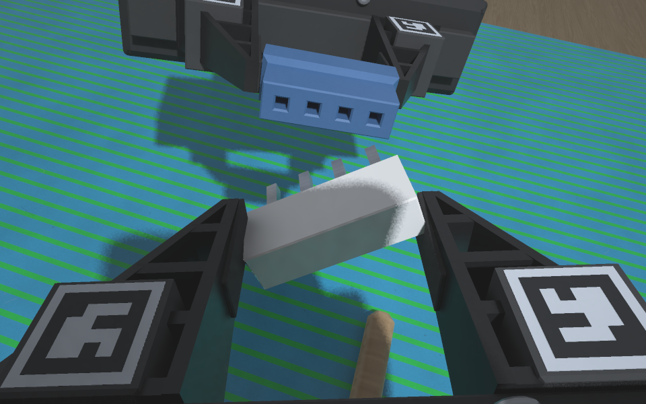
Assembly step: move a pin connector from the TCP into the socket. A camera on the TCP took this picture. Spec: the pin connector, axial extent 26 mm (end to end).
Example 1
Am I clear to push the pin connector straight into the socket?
Not yet. Tilt the pin connector's rear end 6.0° left, pivoting on its leading end. Turn it 31.4° clockwise, as seen from its rear end. Shift the pin connector 2.0 mm right and 5.9 mm closer to the camera. Then slide it straight in.
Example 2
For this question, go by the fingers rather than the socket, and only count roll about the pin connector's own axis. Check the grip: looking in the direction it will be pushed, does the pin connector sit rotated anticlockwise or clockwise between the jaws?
It sits rotated anticlockwise between the jaws.
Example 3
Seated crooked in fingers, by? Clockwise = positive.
-18.8°
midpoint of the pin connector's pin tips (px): (321, 170)
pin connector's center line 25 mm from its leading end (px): (335, 244)
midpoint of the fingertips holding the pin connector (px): (331, 212)
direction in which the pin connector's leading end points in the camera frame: [-0.11, -0.60, 0.79]
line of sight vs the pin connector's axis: 33.6°
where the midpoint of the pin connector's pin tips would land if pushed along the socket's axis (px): (321, 133)
